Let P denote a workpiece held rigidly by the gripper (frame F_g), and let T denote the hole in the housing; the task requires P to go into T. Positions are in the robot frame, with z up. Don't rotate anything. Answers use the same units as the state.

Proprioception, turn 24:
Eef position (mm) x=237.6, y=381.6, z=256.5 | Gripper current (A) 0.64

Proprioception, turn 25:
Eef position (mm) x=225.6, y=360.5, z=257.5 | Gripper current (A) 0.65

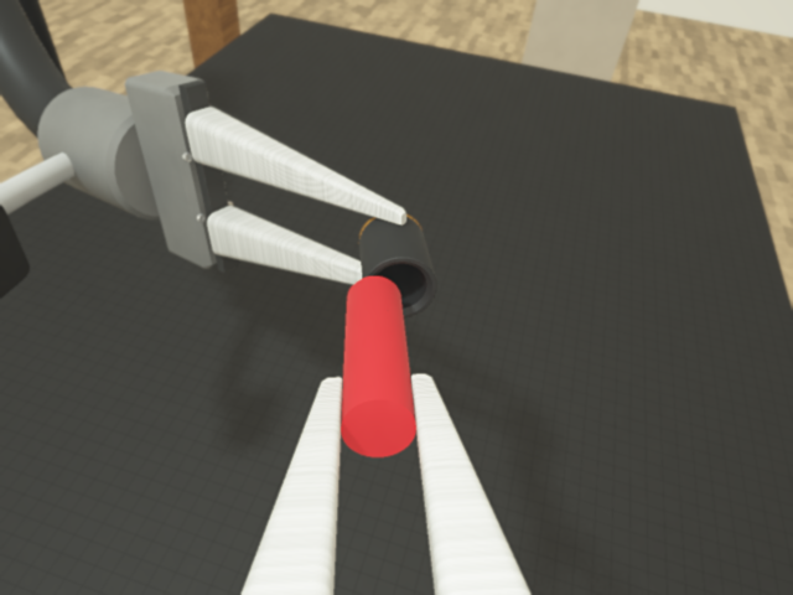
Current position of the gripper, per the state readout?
x=225.6, y=360.5, z=257.5
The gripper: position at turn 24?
x=237.6, y=381.6, z=256.5
